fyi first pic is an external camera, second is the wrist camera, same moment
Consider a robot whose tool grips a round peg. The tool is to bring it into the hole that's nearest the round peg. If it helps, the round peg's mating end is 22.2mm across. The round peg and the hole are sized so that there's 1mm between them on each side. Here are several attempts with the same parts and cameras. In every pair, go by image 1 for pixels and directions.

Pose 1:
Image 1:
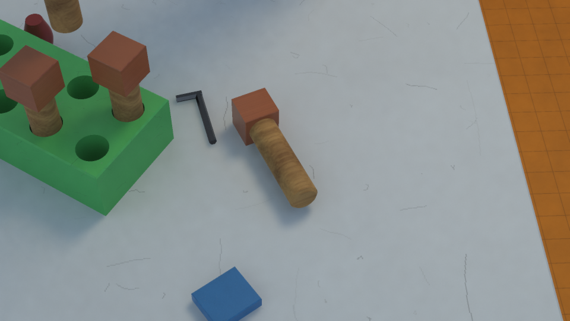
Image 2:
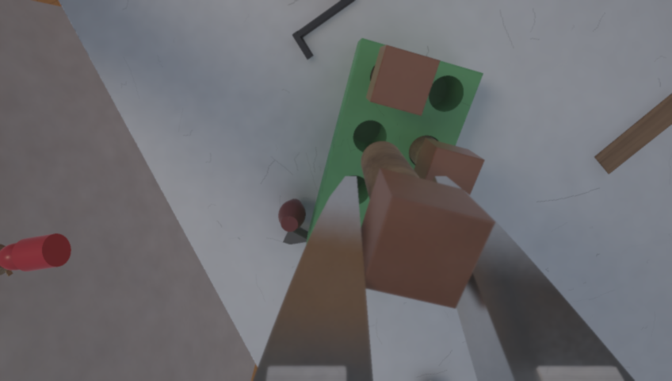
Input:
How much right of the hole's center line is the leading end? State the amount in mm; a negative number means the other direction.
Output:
0
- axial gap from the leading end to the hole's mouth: 65 mm

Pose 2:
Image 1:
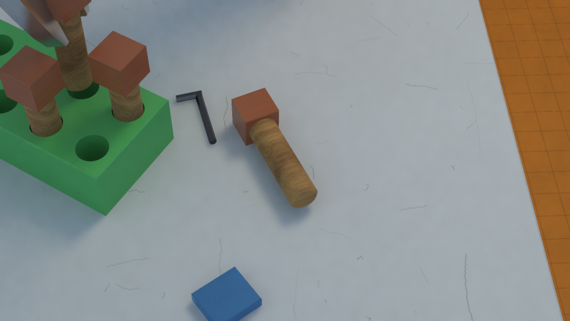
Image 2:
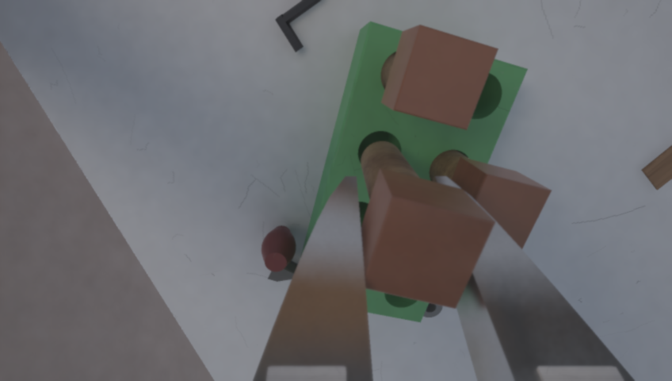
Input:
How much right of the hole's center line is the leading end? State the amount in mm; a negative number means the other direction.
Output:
-3
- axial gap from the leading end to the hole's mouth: 4 mm
